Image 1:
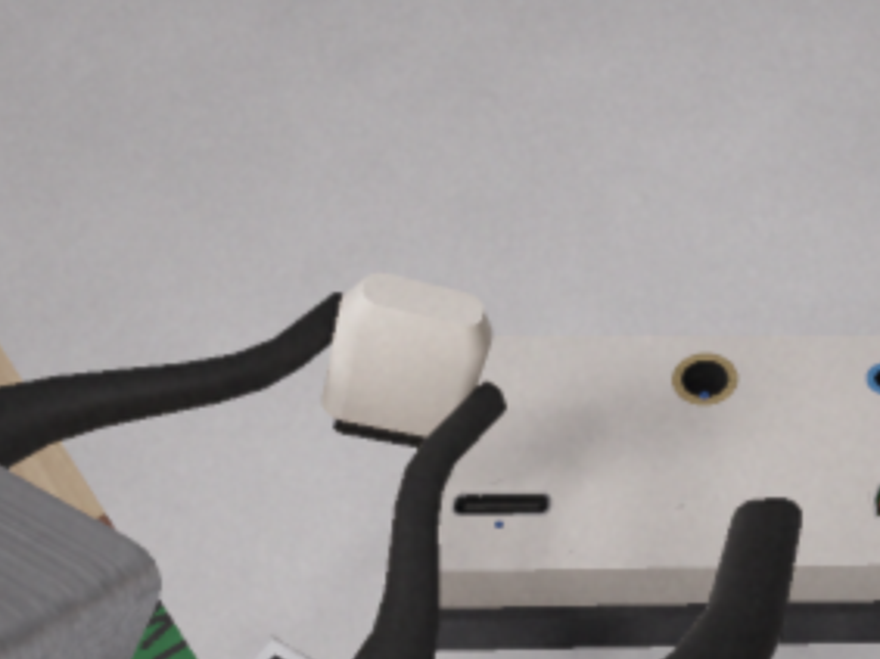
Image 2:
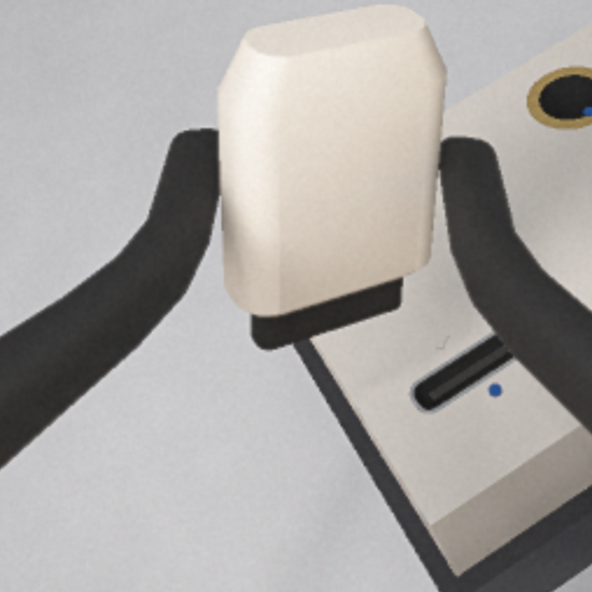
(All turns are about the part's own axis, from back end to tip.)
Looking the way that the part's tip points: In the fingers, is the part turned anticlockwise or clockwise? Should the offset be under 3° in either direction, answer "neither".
anticlockwise

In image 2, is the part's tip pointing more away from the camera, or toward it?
away
